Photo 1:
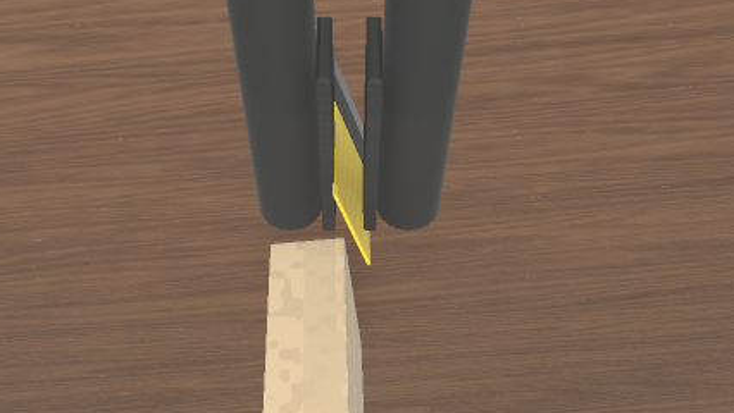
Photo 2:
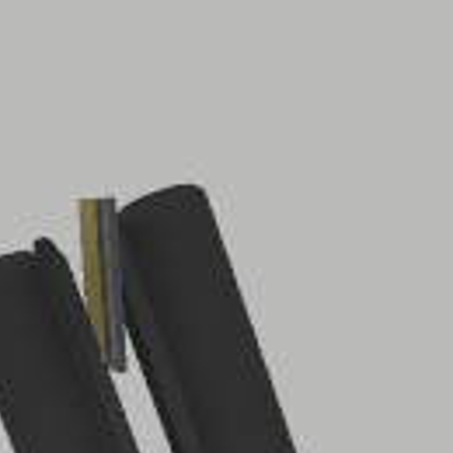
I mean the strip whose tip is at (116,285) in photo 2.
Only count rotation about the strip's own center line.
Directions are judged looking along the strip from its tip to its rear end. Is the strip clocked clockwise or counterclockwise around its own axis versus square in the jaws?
Clockwise
